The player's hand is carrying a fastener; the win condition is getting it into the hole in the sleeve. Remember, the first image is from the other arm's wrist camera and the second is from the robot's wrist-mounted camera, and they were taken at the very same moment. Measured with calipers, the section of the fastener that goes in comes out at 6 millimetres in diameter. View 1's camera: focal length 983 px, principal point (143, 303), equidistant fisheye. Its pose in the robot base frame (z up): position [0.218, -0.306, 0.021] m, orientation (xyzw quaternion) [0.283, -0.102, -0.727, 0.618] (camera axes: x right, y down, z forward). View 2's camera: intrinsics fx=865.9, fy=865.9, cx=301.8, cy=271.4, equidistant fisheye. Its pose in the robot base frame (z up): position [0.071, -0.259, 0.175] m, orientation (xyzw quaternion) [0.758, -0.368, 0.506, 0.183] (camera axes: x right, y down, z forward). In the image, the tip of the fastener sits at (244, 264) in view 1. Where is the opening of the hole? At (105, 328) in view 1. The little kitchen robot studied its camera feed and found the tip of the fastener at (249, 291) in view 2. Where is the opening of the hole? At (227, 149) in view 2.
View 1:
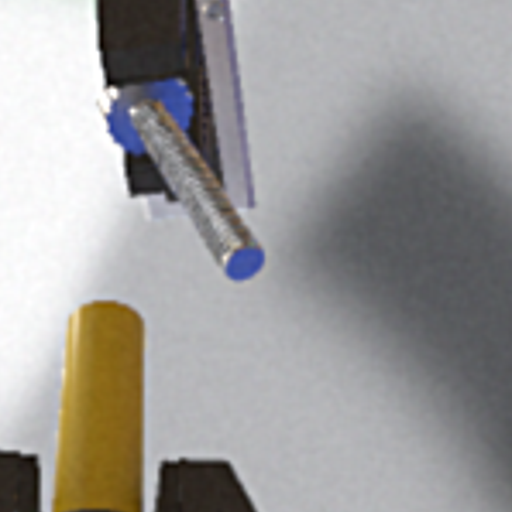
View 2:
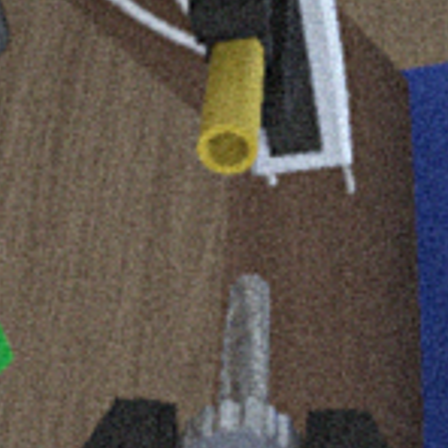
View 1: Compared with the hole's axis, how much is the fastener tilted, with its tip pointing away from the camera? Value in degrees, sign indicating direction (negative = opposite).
-2

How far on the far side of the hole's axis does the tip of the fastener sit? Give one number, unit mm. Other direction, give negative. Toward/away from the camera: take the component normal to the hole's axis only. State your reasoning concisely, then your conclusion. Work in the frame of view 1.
View 1: tip at (244, 264), hole at (105, 328)
View 2: tip at (249, 291), hole at (227, 149)
Let g be the gap along the axis, d the offset away from view 1's camera, and s the offset to the right in view 1
s ≈ 16.6 mm
In view 1 it looks 8.7 mm out along the axis: 0.72 g - 0.69 d + 0.07 s = 8.7
In view 2 it looks 5.2 mm across the axis (right is positive): 0.98 d + 0.17 s = 5.2
Solving: g = 12.8 mm, d = 2.4 mm
Answer: 2.4

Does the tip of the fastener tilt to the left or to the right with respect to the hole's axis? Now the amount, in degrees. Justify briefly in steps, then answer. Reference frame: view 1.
Tip at (244, 264)
30 mm back along its center line: (166, 142)
If it were straight, that would be at (230, 129)
The difference has a component of 63.9 px to the left
At about 6.81 px/mm, that's 63.9 / 6.81 = 9.4 mm
Its rear end leans asin(9.4 / 30) = 18° that way, so its tip points to the right
Answer: 18° right
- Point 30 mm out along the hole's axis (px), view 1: (113, 170)
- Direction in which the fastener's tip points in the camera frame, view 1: [0.30, 0.63, -0.71]
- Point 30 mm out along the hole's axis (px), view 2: (213, 298)
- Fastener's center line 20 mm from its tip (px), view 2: (245, 364)
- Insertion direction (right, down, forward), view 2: [-0.01, -0.70, 0.72]
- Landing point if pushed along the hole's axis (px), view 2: (252, 233)
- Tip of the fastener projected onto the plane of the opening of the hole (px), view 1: (252, 338)
